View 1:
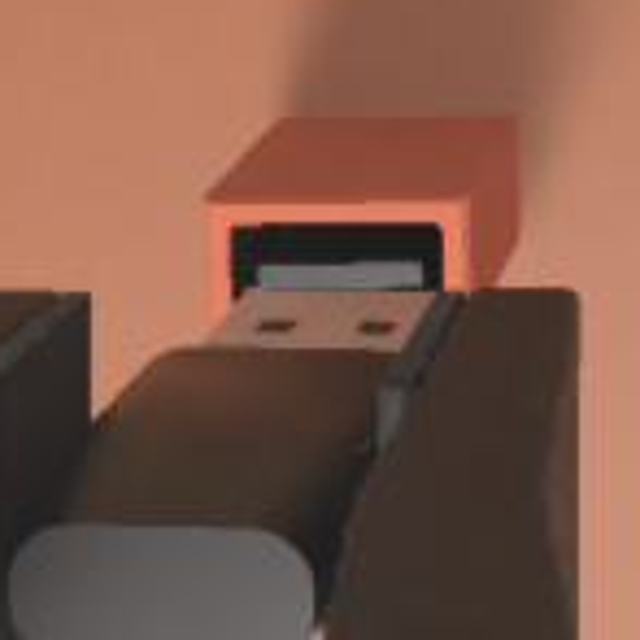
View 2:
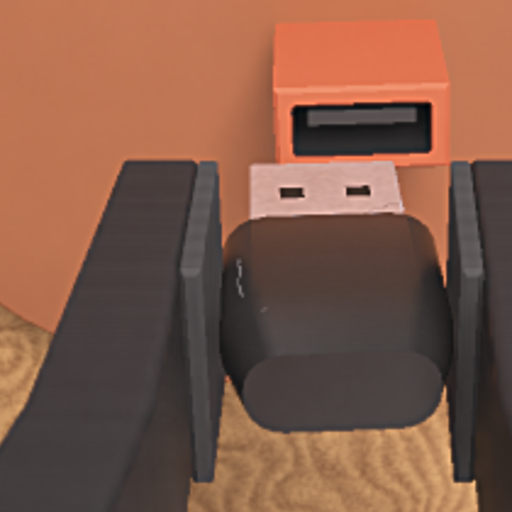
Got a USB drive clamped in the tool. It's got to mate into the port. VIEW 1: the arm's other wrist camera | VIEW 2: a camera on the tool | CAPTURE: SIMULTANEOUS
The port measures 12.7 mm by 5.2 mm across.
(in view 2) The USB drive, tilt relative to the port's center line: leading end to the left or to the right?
left
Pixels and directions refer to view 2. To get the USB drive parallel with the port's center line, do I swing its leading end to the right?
yes
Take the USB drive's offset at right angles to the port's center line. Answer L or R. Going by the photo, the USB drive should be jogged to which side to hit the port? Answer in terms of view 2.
R
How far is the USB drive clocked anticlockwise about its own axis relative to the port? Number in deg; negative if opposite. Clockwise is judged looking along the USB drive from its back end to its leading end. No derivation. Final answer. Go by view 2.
-1.1
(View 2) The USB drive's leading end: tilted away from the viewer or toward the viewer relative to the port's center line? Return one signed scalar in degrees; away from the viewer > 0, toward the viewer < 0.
0.0
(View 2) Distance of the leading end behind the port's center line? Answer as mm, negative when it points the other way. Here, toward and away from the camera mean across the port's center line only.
0.1
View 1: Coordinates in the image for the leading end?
[356, 328]
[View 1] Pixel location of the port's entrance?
[336, 265]
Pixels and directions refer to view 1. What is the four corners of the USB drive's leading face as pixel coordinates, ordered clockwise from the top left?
[247, 286], [465, 290], [465, 371], [248, 366]
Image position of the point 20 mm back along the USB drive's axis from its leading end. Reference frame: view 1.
[240, 486]
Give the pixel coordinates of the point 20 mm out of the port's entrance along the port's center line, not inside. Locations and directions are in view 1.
[240, 399]
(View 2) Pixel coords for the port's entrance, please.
[362, 129]
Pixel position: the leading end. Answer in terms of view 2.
[322, 186]
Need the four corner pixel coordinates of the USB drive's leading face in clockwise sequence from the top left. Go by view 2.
[249, 163], [394, 159], [393, 207], [250, 212]
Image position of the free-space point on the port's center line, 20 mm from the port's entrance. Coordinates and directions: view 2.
[371, 234]
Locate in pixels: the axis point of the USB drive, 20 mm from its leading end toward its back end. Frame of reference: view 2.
[334, 308]
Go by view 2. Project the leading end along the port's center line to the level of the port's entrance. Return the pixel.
[320, 132]
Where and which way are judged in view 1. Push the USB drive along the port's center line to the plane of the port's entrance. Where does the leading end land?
[400, 261]
